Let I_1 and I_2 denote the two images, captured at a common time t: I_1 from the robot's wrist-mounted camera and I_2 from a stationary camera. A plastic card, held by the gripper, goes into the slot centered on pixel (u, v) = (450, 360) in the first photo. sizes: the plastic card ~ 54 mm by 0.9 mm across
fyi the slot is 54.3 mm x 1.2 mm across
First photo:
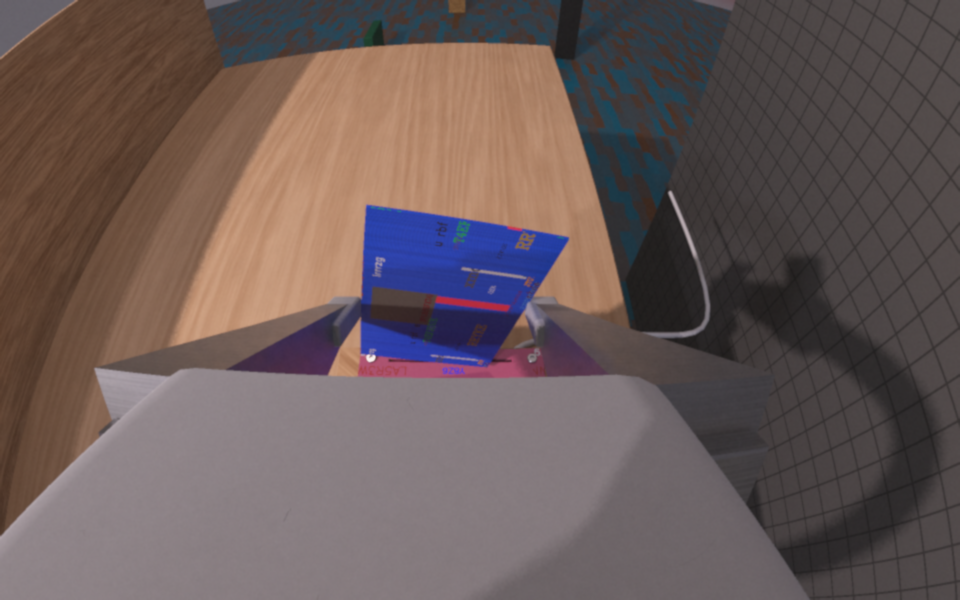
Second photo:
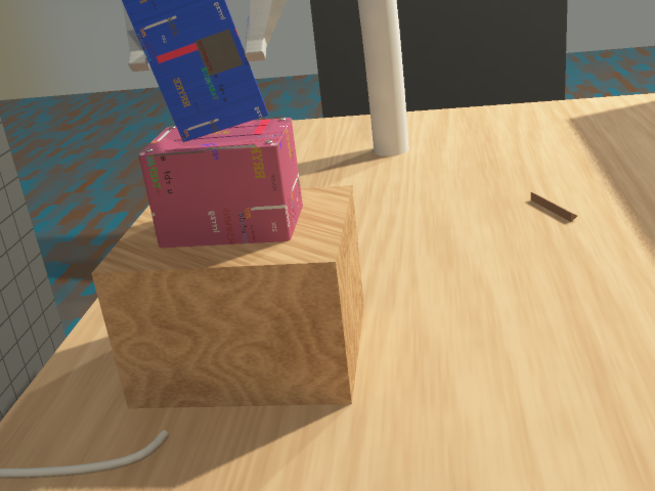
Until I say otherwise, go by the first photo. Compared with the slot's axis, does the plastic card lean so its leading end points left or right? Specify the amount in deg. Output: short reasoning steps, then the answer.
Leading end at (424, 360)
50 mm back along its center line: (445, 296)
If it were straight, that would be at (410, 292)
The difference has a component of 34.8 px right
At about 3.13 px/mm, that's 34.8 / 3.13 = 11.1 mm
Its top leans asin(11.1 / 50) = 13° that way, so its leading end points left
Final answer: Left, 13 degrees
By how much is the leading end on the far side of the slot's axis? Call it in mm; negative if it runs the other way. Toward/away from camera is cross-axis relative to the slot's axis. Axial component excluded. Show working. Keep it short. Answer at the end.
The first photo: leading end at (424, 360), slot at (450, 360)
The second photo: leading end at (225, 128), slot at (208, 147)
Let g be the gap along the axis, d the offset away from the first photo's camera, and s the offset to the right in the first photo
s ≈ -10.9 mm
In the first photo it looks 1.0 mm out along the axis: 0.43 g + 0.9 d + 0.06 s = 1.0
In the second photo it looks 8.8 mm out along the axis: 0.96 g - 0.28 d + 0.04 s = 8.8
Solving: g = 8.9 mm, d = -2.4 mm
Final answer: -2.4
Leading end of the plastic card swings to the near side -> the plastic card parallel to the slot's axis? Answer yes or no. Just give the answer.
Yes
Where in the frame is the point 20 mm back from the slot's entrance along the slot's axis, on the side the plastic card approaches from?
(448, 338)
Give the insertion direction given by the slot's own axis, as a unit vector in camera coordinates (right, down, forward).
[-0.02, 0.55, 0.83]
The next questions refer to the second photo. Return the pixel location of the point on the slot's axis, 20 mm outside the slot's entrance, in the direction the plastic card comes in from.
(202, 113)
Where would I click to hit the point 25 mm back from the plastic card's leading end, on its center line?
(208, 87)
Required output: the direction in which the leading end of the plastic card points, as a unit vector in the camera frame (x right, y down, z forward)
[0.33, 0.87, 0.37]
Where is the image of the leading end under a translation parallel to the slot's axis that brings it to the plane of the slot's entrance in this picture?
(227, 143)
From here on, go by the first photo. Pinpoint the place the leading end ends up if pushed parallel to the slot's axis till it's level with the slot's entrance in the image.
(426, 369)
